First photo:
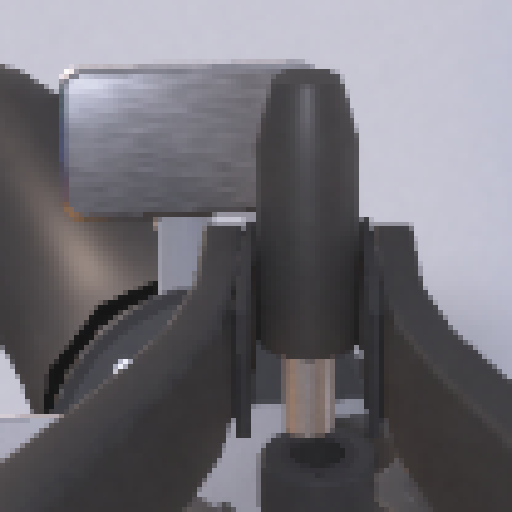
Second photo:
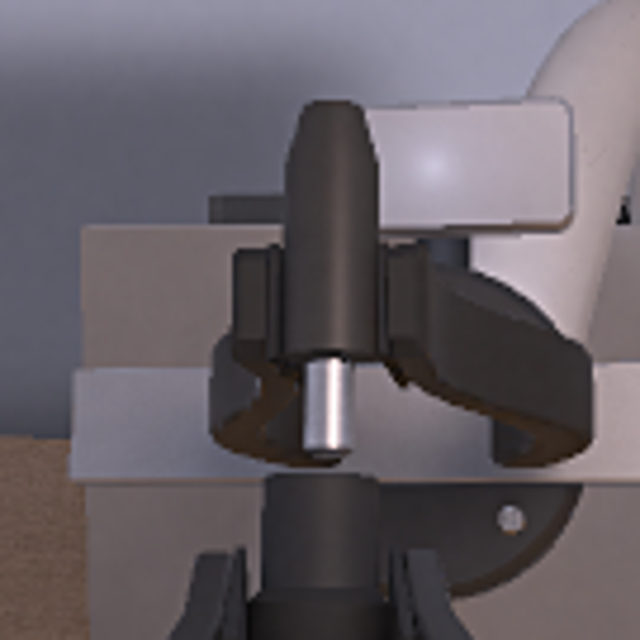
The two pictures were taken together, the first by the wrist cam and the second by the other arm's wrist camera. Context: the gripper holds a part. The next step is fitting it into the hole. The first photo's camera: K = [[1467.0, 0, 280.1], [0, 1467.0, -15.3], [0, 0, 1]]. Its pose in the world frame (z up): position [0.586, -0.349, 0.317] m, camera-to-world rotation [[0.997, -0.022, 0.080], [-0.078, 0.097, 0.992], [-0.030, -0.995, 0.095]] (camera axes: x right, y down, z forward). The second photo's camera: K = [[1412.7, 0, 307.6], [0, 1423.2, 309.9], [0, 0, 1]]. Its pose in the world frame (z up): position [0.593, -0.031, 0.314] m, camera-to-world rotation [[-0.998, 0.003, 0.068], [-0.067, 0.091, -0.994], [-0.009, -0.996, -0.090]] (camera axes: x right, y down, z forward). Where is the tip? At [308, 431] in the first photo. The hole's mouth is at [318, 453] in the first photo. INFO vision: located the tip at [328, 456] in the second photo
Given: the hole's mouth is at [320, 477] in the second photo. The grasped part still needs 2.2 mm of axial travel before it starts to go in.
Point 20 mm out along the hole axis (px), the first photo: [317, 281]
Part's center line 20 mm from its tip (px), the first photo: [307, 259]
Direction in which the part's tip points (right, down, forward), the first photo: [0.01, 0.98, 0.20]
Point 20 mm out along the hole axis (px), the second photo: [322, 299]
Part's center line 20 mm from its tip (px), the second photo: [330, 279]
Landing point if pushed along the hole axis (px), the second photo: [328, 476]
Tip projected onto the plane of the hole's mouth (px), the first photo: [309, 449]
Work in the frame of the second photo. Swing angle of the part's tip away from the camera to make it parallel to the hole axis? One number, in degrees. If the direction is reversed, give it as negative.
0
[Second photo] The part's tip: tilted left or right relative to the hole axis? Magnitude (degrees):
0 degrees
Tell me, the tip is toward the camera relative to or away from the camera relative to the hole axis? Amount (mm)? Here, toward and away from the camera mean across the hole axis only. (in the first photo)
0.8 mm away
